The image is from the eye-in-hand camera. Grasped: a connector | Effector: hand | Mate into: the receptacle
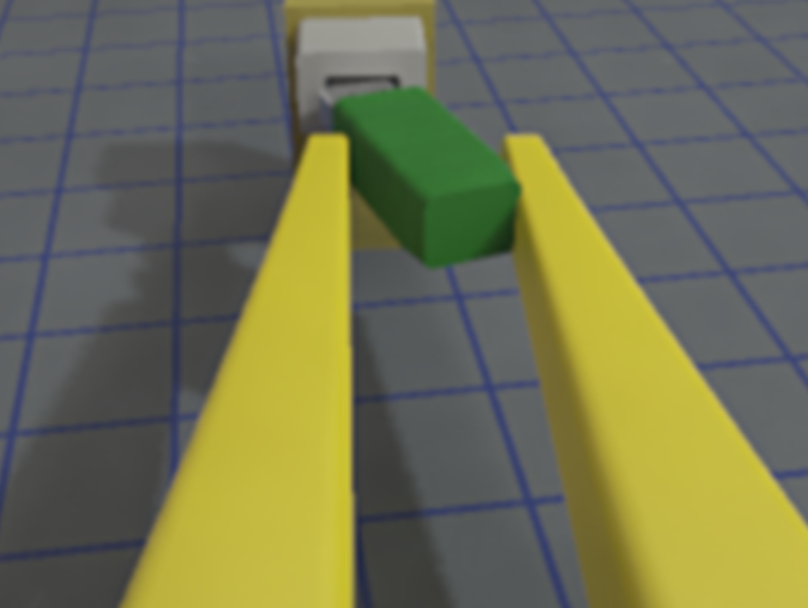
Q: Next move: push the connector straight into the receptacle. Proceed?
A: No. Swing the connector's rear end 21° to the left, pivoting on its tip. Shift the connector 1 mm to the right. Then guide it straight in.
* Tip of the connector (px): (353,100)
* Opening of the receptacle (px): (362,92)
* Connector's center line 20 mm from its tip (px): (405,154)
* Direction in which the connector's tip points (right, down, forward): [-0.36, -0.40, 0.84]
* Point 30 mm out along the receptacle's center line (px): (365,189)
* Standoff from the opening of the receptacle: 2 mm
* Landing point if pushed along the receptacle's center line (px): (353,94)
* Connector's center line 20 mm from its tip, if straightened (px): (354,162)
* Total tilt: 21°
